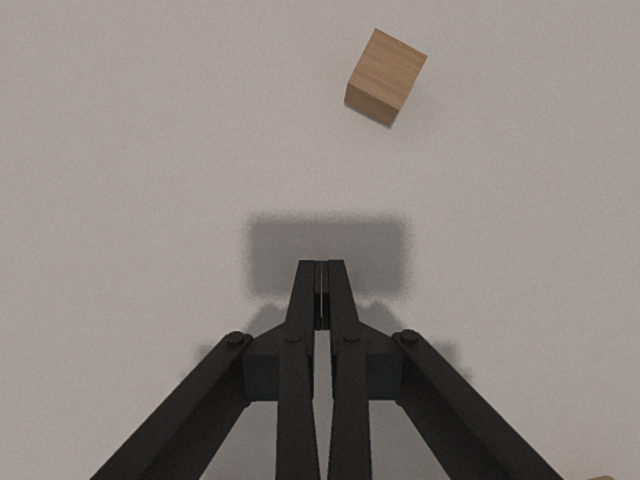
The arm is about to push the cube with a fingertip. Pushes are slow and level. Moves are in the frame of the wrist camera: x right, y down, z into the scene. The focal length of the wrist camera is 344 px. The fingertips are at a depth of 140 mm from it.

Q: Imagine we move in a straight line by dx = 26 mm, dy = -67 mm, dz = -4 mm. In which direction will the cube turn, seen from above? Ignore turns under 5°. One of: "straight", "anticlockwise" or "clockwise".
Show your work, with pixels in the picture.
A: The push goes from [321, 277] to [388, 109].
In the picture, it goes mostly up.
The center of mass is at [382, 81].
The push's line passes right of the center of mass.
Pushing up, right of the center of mass, turns it counterclockwise.
Answer: anticlockwise
